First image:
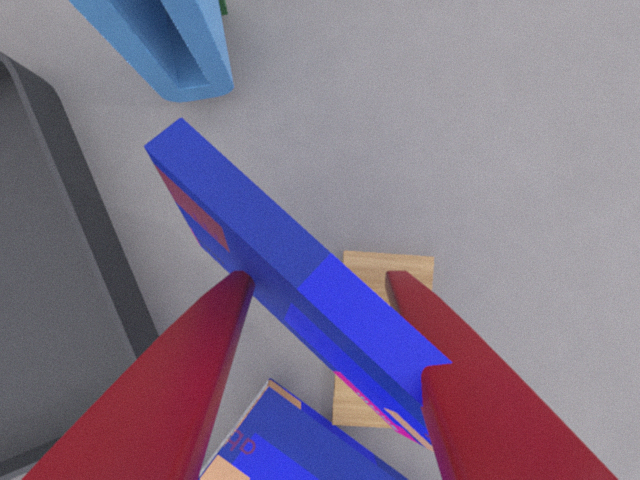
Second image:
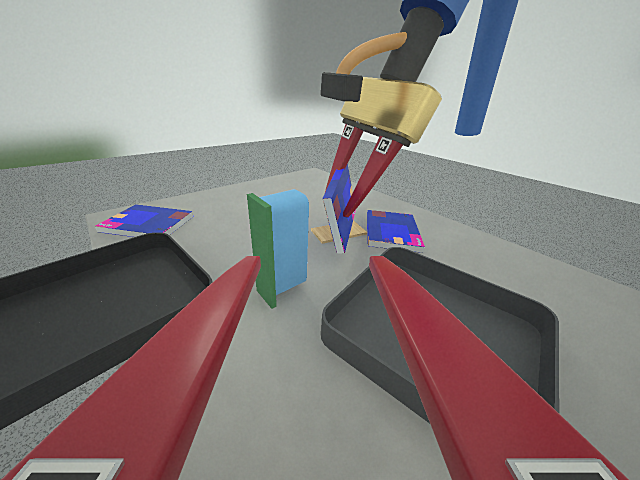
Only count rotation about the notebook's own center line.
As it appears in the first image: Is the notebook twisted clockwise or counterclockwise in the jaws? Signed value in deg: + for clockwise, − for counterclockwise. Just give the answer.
11
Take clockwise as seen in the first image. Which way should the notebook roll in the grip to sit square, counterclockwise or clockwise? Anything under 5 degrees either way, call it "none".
counterclockwise
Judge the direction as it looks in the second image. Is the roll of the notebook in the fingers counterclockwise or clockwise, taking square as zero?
counterclockwise
